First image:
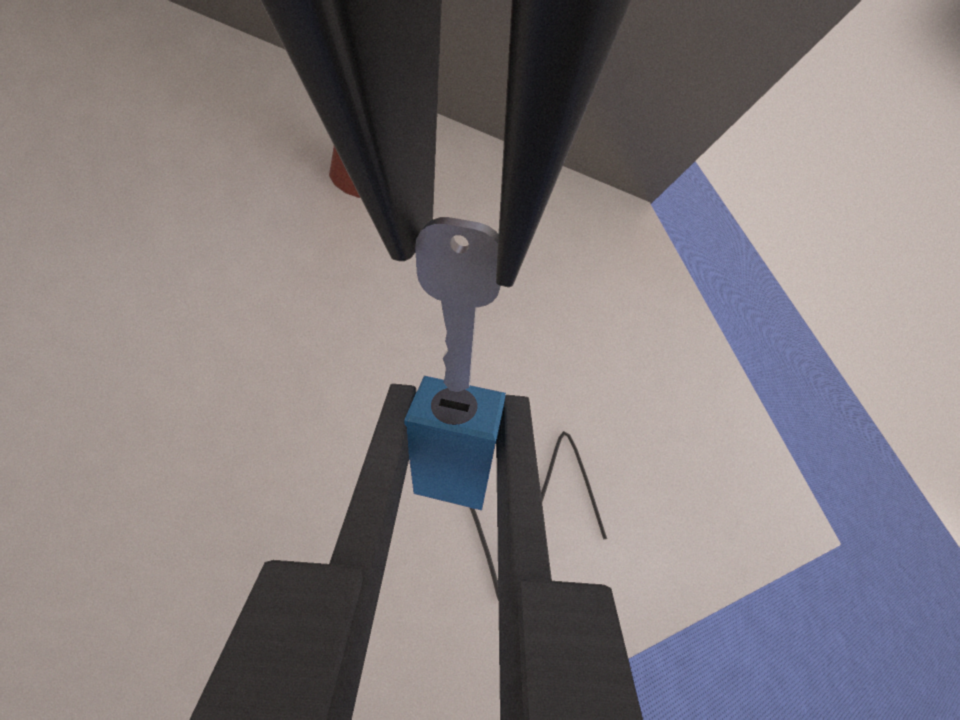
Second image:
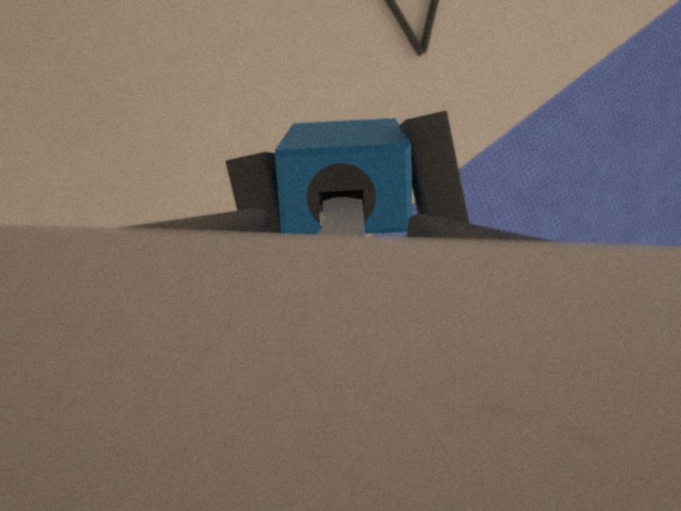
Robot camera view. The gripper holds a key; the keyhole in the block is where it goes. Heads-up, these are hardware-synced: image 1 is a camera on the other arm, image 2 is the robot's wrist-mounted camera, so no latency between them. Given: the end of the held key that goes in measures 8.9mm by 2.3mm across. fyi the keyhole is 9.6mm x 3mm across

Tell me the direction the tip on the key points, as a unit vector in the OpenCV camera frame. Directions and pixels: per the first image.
[-0.08, 0.70, 0.71]
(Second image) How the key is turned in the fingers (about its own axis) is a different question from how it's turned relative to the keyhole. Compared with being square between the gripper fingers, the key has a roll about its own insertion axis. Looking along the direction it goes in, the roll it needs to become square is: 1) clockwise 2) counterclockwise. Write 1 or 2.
1
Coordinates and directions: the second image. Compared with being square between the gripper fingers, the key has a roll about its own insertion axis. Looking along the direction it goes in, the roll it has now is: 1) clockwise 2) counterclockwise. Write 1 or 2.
2
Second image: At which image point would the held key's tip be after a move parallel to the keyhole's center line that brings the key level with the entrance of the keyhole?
(340, 195)
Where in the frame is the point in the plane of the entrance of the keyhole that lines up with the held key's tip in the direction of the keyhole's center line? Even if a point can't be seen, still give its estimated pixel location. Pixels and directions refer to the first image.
(454, 403)
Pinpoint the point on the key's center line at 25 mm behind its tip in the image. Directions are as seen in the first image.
(457, 326)
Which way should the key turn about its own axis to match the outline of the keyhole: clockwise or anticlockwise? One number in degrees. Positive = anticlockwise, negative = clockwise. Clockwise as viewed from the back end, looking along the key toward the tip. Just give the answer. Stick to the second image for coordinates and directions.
0
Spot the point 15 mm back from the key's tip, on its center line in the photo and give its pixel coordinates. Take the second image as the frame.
(339, 220)
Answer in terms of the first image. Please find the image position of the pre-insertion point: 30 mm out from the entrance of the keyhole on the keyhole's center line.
(457, 335)
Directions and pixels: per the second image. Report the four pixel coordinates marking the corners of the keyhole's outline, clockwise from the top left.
(318, 191), (363, 189), (364, 203), (319, 205)
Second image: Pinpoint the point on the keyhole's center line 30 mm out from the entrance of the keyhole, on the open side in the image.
(339, 233)
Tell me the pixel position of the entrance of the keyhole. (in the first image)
(454, 405)
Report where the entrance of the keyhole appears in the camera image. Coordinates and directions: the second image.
(341, 197)
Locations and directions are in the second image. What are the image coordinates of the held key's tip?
(340, 203)
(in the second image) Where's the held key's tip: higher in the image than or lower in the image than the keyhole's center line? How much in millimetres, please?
1 mm higher
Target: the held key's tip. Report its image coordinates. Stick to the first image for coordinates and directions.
(454, 388)
